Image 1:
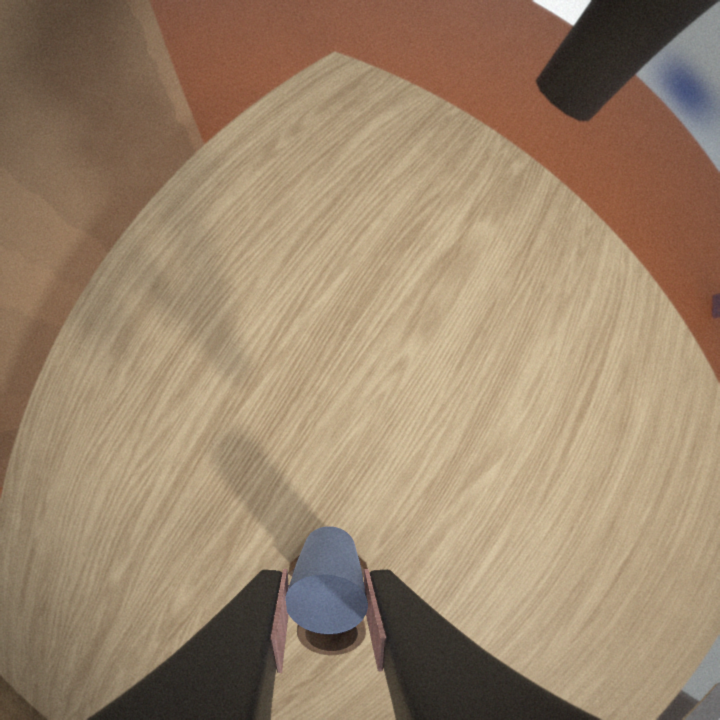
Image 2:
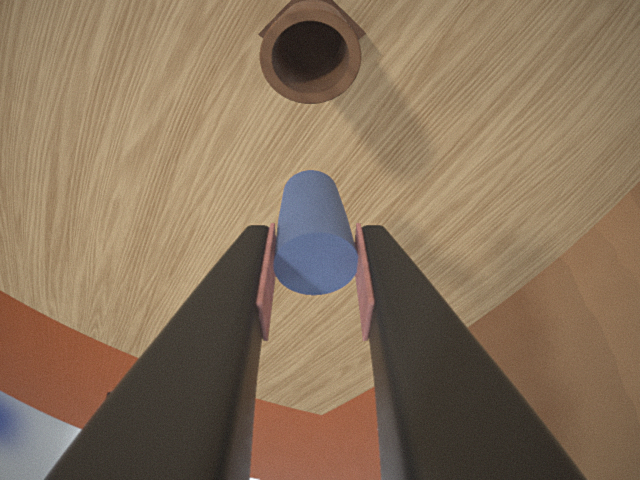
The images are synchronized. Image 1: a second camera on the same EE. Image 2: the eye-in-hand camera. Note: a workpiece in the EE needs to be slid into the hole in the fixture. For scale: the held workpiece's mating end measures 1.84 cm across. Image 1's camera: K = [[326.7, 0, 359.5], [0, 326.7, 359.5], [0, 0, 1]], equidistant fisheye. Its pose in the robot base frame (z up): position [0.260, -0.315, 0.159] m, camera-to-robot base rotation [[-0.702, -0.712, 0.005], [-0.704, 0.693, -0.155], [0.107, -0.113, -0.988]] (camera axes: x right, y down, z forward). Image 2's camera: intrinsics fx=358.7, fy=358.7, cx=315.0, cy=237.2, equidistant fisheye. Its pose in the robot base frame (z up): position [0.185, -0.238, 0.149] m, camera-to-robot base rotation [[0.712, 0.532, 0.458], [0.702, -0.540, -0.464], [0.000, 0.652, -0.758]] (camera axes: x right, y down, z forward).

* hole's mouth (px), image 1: (331,634)
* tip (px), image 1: (329,548)
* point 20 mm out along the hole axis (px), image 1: (333,670)
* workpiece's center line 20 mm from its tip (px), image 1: (327,581)
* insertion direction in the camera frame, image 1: [-0.11, 0.11, 0.99]
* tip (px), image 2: (310,194)
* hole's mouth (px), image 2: (310,57)
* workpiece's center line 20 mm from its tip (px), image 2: (313,236)
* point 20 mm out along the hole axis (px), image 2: (309,78)
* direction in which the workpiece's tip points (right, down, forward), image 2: [-0.05, -0.62, 0.78]
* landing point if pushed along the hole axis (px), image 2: (310,190)
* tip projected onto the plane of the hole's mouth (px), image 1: (329,545)

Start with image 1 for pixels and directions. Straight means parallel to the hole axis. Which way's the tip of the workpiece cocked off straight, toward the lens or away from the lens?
Toward

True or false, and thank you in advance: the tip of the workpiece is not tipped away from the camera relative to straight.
True

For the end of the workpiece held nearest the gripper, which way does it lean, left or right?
left

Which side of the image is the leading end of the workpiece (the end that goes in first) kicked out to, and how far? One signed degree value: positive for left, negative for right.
-3°

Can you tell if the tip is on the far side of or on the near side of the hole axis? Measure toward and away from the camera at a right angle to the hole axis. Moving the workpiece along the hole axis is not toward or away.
near side

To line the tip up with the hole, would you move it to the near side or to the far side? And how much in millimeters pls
39.8 mm to the far side
